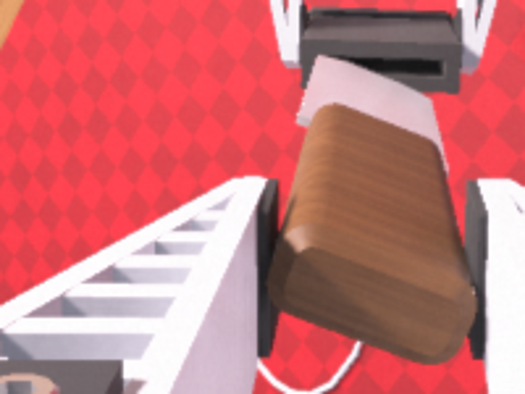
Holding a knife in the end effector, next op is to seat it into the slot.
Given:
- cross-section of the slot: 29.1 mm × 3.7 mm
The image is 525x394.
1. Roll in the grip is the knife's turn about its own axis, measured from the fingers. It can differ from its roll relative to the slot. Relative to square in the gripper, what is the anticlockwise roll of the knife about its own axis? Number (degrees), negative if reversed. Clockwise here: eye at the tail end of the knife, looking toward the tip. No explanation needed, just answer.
-21
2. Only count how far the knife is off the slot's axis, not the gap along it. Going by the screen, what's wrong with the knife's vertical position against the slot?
It's low
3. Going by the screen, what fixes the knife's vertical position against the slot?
Bring it higher
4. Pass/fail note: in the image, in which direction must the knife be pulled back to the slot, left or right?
Right
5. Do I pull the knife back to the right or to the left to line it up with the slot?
right
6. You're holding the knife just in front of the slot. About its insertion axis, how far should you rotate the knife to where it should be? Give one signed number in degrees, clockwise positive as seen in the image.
-20°
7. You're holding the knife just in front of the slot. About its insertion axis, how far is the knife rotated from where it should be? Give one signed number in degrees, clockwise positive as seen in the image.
+20°
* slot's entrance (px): (380, 66)
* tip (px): (373, 74)
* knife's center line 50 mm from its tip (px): (373, 118)
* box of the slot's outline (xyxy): [317, 56, 444, 76]
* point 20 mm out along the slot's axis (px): (381, 81)
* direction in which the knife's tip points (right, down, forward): [0.00, -0.20, 0.98]
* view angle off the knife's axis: 9°
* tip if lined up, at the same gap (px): (380, 68)
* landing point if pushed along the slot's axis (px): (373, 72)
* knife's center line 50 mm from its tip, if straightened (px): (373, 118)
